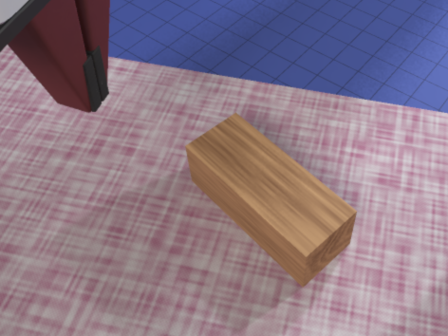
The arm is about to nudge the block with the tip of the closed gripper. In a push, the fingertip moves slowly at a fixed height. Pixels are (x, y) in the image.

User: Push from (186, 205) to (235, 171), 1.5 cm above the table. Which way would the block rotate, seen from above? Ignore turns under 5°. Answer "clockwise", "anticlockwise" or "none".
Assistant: clockwise
